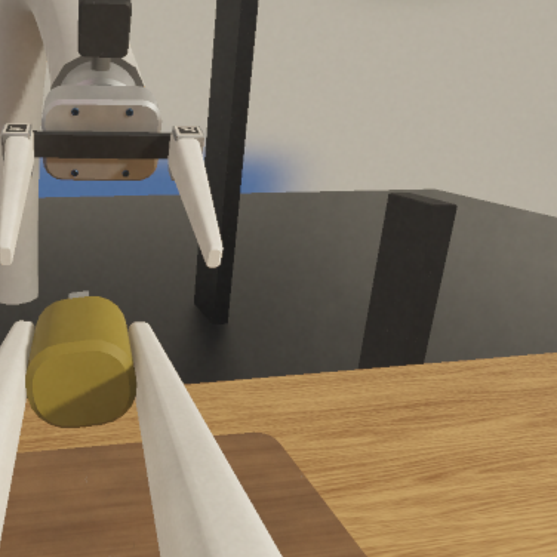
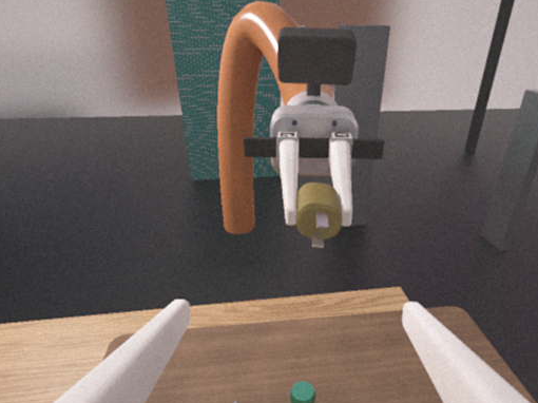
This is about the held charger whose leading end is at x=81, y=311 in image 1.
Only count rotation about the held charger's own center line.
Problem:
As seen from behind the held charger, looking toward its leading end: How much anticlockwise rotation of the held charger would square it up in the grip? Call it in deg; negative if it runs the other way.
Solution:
-9
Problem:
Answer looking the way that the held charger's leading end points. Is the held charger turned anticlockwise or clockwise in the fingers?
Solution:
Anticlockwise
